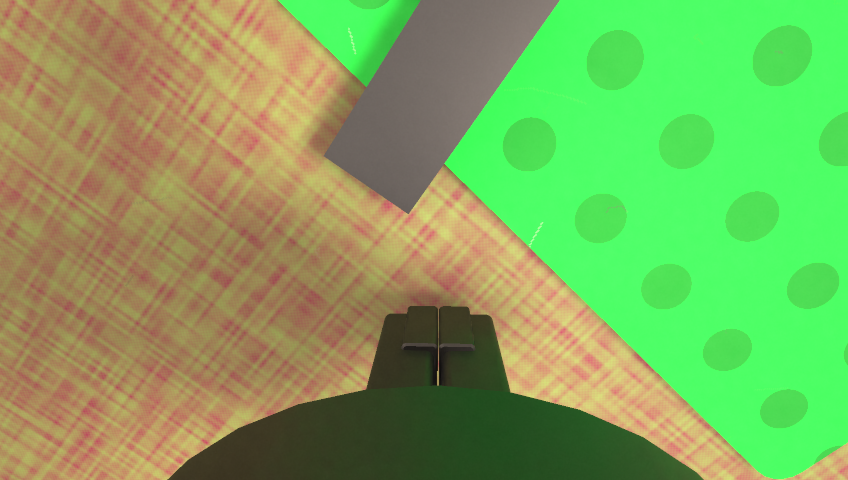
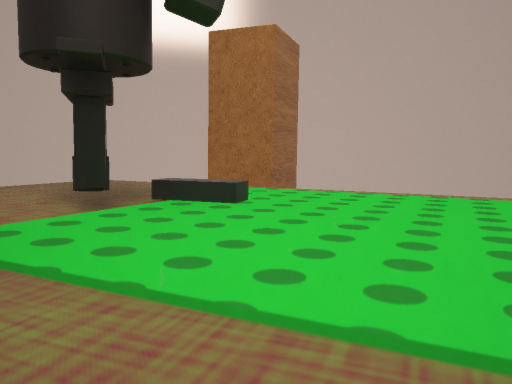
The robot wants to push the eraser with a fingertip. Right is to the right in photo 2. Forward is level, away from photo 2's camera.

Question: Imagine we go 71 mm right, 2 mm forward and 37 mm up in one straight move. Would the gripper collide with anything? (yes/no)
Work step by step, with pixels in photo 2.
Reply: Path of the gripper's tip: (92, 189) to (209, 131)
Height above the table: 7 mm to 44 mm
Nothing is in the way.
Answer: no
